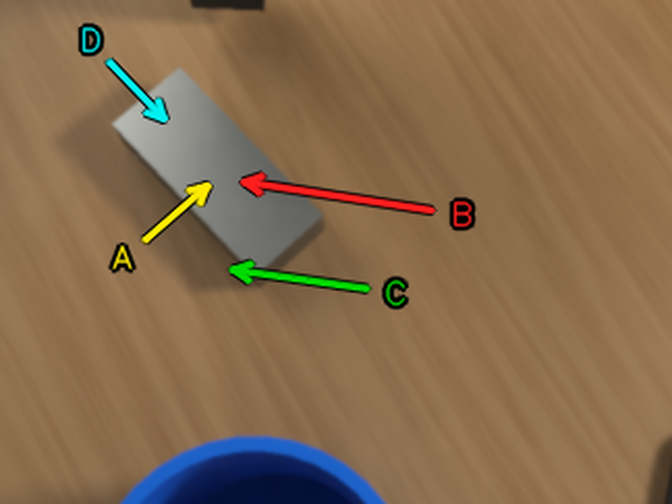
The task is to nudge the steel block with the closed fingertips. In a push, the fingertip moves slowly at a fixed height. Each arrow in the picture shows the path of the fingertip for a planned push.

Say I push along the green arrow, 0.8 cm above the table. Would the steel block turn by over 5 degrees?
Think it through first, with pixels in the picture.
The push goes from [366, 288] to [233, 269].
In the picture, it goes mostly left.
The center of mass is at [219, 177].
The push's line passes below the center of mass.
Pushing left, below the center of mass, turns it clockwise.
Answer: Yes.
